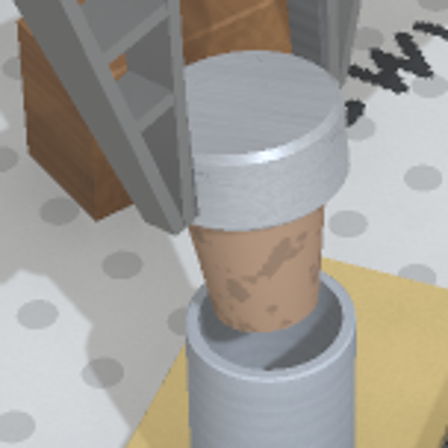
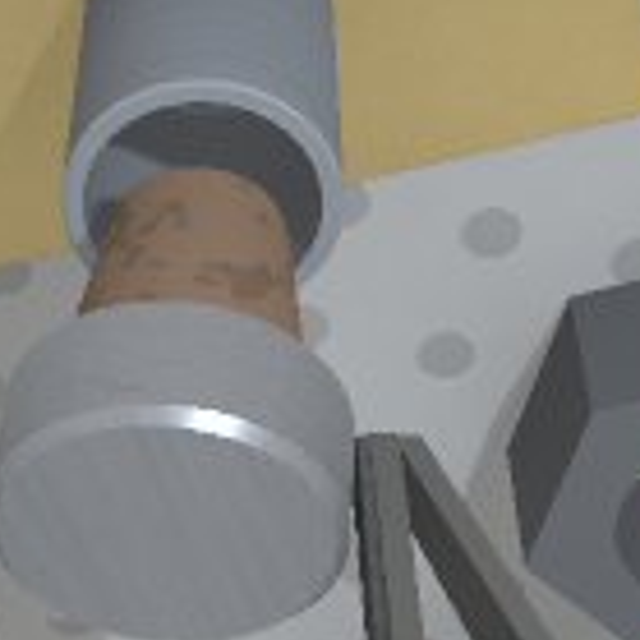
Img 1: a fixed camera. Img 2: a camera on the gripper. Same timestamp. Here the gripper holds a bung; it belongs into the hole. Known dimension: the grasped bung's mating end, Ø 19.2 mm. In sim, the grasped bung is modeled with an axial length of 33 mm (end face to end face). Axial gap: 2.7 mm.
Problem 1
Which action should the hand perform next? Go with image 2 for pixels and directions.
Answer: Tilt the bung's back end 3° to the right and 9° toward the viewer, pivoting on its tip. Move the bung 0.9 mm toward the viewer. Then guide it straight in.
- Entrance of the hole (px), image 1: (270, 317)
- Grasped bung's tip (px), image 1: (265, 299)
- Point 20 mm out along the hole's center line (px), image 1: (268, 211)
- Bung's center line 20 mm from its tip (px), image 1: (251, 180)
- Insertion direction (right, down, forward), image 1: [-0.04, 0.79, 0.62]
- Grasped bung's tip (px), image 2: (199, 235)
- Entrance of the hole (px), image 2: (202, 207)
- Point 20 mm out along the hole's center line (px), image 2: (197, 351)
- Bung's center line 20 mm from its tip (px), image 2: (179, 411)
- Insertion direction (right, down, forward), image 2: [0.03, -0.64, 0.77]
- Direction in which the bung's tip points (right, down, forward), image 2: [0.08, -0.74, 0.66]
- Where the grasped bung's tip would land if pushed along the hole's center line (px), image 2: (199, 216)
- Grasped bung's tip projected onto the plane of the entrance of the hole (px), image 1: (266, 313)
